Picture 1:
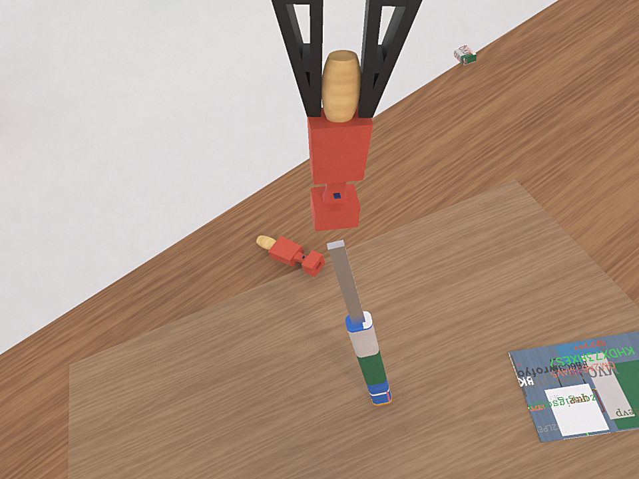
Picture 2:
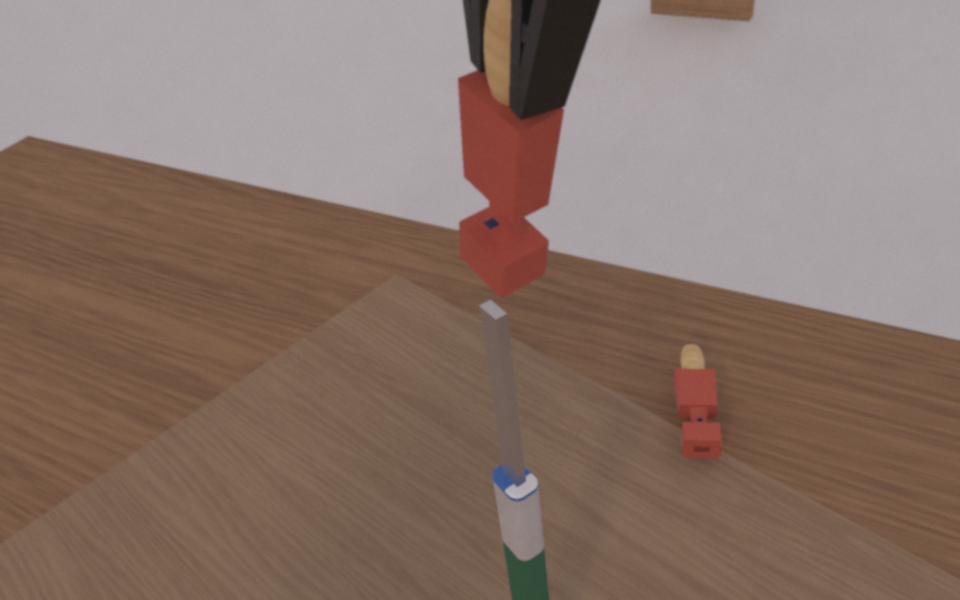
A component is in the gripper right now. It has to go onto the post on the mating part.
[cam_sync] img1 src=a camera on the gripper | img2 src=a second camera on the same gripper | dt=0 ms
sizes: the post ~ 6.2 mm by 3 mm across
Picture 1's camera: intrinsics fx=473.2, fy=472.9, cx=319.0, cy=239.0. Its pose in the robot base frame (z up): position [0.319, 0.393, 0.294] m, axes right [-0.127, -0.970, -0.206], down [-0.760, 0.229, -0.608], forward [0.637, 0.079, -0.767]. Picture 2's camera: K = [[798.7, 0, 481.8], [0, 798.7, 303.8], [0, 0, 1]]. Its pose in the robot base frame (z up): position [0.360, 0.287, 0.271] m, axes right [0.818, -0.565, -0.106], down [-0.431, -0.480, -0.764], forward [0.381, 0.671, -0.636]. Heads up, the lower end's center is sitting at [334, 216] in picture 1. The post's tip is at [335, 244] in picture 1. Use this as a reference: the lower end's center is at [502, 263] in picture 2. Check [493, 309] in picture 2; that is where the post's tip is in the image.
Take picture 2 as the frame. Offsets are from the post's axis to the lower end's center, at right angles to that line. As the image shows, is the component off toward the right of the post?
Yes

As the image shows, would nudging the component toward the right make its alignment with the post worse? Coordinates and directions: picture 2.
Yes

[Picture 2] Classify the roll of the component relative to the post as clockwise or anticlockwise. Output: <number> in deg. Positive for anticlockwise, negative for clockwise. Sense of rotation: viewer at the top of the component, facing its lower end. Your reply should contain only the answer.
1

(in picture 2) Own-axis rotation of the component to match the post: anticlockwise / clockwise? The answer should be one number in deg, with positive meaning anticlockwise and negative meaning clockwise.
-1

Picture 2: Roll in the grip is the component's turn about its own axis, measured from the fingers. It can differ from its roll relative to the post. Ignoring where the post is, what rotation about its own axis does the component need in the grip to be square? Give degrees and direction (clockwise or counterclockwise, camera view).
9° clockwise

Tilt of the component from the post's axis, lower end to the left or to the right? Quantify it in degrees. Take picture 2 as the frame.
6° left

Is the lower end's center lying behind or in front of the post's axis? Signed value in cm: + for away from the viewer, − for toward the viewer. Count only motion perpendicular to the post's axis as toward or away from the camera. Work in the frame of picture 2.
-0.06

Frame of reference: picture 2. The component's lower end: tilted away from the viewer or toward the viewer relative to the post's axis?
away

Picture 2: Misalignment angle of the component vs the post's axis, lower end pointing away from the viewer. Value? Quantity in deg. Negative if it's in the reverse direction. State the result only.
11
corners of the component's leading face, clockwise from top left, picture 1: [310, 206], [352, 202], [358, 227], [314, 231]
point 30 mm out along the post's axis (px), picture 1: [318, 188]
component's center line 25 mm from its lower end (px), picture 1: [337, 162]
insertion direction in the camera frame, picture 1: [0.21, 0.61, 0.77]
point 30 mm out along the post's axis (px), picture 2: [477, 191]
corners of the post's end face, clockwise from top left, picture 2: [479, 305], [490, 299], [506, 313], [495, 319]
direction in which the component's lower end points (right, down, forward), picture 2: [-0.01, 0.64, 0.77]
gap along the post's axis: 1.24 cm
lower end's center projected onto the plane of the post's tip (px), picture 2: [507, 309]
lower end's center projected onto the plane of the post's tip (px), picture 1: [340, 238]
